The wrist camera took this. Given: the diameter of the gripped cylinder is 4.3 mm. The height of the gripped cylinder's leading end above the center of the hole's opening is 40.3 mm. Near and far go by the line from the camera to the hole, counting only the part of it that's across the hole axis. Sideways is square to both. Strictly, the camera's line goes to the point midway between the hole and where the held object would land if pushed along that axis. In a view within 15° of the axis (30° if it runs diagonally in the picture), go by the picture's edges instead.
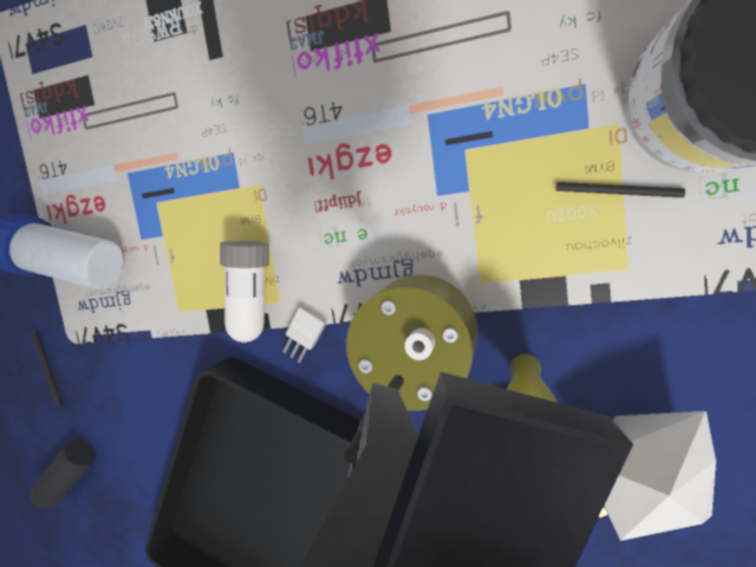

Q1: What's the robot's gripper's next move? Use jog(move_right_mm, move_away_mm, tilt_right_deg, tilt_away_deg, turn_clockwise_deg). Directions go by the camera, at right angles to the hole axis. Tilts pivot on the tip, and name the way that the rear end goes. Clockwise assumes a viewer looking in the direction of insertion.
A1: jog(-0.1, 0.0, 0, 0, 0)
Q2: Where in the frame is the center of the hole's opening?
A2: [418, 346]
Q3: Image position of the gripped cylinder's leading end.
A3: [398, 380]
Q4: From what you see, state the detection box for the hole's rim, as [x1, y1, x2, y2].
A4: [411, 340, 425, 353]
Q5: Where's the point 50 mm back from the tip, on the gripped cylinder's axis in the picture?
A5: [356, 449]
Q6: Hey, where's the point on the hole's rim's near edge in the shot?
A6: [421, 341]
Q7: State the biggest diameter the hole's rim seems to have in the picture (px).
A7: 14 px
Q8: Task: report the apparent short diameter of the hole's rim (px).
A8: 13 px
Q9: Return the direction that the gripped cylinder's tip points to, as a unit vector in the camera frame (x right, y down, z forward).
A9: [0.26, -0.17, 0.95]
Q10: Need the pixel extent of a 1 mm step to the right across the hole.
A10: 2.3
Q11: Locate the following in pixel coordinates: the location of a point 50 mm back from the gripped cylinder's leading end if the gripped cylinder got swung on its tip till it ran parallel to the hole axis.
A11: [355, 450]
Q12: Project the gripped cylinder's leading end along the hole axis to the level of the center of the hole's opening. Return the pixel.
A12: [418, 346]
